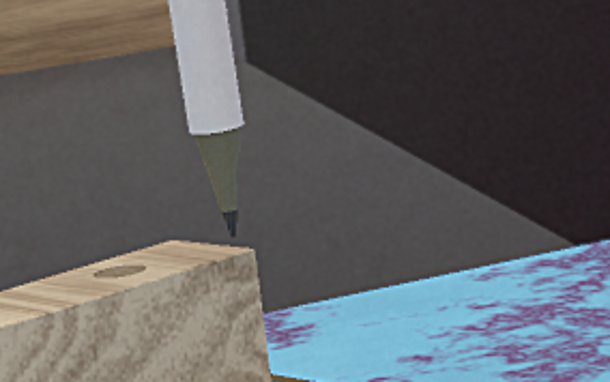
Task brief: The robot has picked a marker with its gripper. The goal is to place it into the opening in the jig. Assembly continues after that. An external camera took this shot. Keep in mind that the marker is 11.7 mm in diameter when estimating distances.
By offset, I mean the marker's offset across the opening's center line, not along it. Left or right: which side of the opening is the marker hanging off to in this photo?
right

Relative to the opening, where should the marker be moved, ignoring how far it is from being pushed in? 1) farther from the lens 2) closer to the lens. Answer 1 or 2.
1
